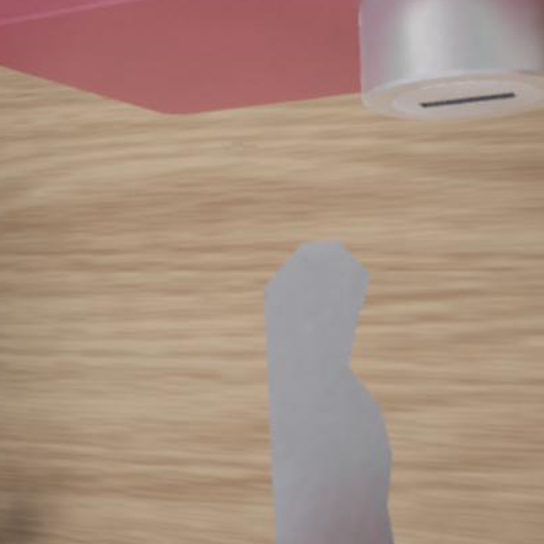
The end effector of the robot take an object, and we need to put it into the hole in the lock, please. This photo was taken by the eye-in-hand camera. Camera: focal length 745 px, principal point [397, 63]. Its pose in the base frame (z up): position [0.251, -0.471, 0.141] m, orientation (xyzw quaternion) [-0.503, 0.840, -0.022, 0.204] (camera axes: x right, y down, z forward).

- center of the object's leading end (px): [320, 242]
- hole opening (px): [467, 100]
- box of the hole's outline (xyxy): [417, 91, 517, 107]
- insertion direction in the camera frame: [-0.05, -0.96, 0.27]
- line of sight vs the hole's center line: 78 deg
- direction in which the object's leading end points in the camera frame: [-0.11, -0.94, 0.33]
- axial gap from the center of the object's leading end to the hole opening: 13.5 mm
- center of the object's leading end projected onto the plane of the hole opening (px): [317, 76]
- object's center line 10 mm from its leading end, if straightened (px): [323, 379]

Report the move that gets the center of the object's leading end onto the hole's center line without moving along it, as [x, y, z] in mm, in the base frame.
[-3.6, -8.4, -15.4]

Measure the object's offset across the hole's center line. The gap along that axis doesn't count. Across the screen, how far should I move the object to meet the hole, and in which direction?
13.4 mm to the right

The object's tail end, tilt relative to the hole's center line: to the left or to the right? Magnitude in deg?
4 deg right

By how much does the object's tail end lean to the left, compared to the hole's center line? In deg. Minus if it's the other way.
-4

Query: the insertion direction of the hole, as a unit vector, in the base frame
[0.92, -0.39, 0.00]

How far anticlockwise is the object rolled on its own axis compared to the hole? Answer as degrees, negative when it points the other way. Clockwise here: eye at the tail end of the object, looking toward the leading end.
-22

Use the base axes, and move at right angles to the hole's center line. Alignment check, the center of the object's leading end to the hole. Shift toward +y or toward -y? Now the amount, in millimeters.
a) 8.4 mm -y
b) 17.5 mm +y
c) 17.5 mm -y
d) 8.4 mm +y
a

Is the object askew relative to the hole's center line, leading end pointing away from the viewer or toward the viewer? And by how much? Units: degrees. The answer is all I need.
4 deg away

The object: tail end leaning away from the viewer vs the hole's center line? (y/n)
no

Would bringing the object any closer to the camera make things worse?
Yes

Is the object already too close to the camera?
Yes
